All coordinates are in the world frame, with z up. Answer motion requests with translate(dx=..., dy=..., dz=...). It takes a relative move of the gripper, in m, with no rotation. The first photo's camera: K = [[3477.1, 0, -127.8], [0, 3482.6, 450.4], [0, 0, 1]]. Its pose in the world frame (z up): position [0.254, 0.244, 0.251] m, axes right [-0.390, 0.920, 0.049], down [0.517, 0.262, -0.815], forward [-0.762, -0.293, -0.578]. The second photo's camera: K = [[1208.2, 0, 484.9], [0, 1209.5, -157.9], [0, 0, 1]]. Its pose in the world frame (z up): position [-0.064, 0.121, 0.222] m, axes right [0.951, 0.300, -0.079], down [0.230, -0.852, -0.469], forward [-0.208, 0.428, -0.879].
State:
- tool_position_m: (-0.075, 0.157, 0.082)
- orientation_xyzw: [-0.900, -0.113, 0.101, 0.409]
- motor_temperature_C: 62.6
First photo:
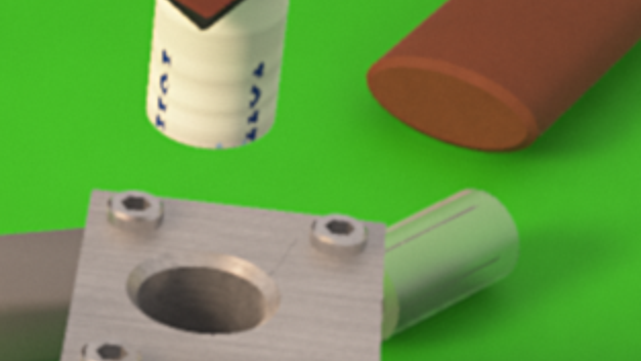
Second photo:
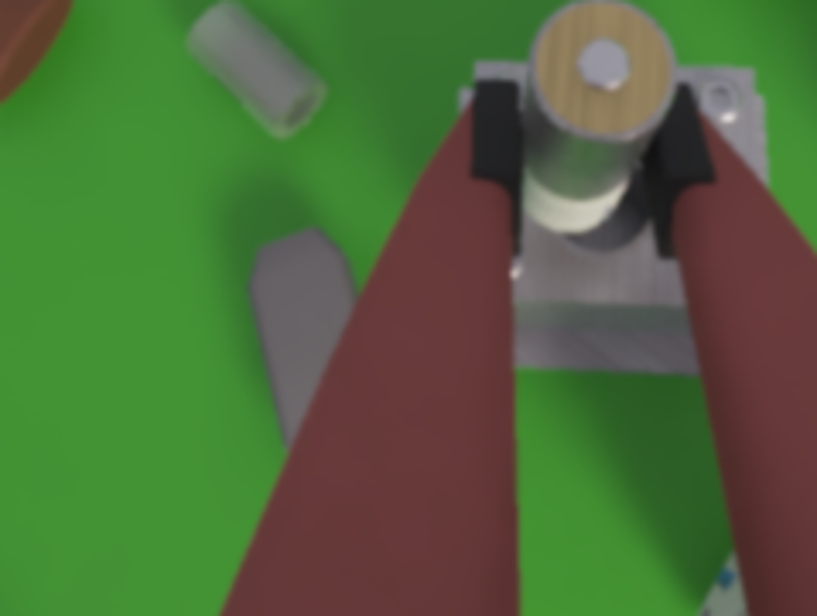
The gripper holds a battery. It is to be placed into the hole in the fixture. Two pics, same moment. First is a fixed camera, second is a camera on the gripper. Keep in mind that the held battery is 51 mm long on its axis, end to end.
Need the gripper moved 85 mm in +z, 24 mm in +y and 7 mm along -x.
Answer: translate(dx=-0.007, dy=0.024, dz=0.085)
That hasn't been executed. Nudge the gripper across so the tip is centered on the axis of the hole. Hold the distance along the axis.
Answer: translate(dx=0.004, dy=0.003, dz=0.000)
